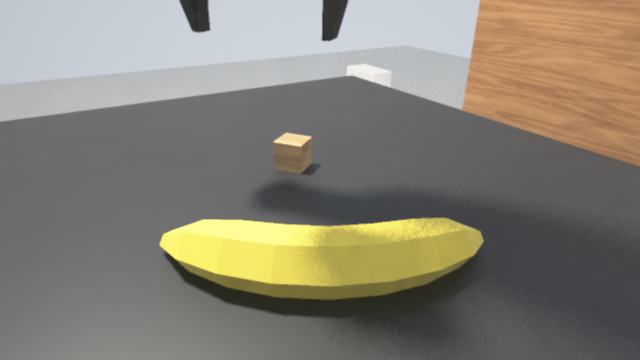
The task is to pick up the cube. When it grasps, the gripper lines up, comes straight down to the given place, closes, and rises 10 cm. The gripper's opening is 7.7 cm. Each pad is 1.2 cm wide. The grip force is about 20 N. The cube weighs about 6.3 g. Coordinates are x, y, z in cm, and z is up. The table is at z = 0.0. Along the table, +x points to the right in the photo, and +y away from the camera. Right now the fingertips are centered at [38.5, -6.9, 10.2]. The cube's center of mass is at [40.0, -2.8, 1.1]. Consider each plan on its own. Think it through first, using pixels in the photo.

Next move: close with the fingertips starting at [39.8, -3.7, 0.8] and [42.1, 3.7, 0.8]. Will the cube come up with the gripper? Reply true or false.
Open fingertips: [290, 160] and [320, 129]
Their height above the table: 0.8 cm
Way in: a finger hits the cube at [296, 145].
Answer: false

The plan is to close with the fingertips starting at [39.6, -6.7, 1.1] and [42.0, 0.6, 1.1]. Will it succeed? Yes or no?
Open fingertips: [284, 174] and [319, 137]
Their height above the table: 1.1 cm
Way in: clear.
The fingers overlap it by 1.1 cm from their tips.
Width at the pads: 2.1 cm
Once gripped, the pads press on it head-on.
Weight: about 6.3 g
Center of mass: [293, 152], 0.8 cm horizontally from the middle of where it's gripped
The pads can hold that.
Answer: Yes

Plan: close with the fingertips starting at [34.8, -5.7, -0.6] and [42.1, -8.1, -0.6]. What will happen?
Open fingertips: [219, 188] and [321, 206]
Their height above the table: -0.6 cm
Way in: a finger hits the table at [320, 203].
Answer: A finger hits the table on the way in.

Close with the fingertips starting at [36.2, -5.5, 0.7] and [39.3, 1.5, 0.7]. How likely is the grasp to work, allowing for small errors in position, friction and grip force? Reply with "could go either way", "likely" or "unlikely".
Open fingertips: [238, 171] and [288, 137]
Their height above the table: 0.7 cm
Way in: clear.
Between the pads: nothing. They close 0.6 cm to the side of it.
Answer: unlikely

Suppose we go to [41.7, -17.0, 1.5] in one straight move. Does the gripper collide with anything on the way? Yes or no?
Path of the gripper's tip: [262, 35] to [312, 258]
Height above the table: 10.2 cm to 1.5 cm
After 11.6 cm, a finger hits the banana at [379, 237].
Answer: Yes

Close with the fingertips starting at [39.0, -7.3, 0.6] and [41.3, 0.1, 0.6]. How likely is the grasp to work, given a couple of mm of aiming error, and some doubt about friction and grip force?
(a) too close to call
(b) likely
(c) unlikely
Open fingertips: [275, 183] and [310, 144]
Their height above the table: 0.6 cm
Way in: clear.
The fingers overlap it by 1.5 cm from their tips.
Width at the pads: 2.1 cm
Once gripped, the pads press on it head-on.
Weight: about 6.3 g
Center of mass: [293, 152], 0.4 cm horizontally from the middle of where it's gripped
The pads can hold that.
Answer: b

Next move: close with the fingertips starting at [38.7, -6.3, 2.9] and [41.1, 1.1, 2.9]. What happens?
Open fingertips: [271, 146] and [308, 114]
Their height above the table: 2.9 cm
Way in: clear.
Between the pads: nothing. They close 0.7 cm short of it.
Answer: The fingers miss it, and close on air.
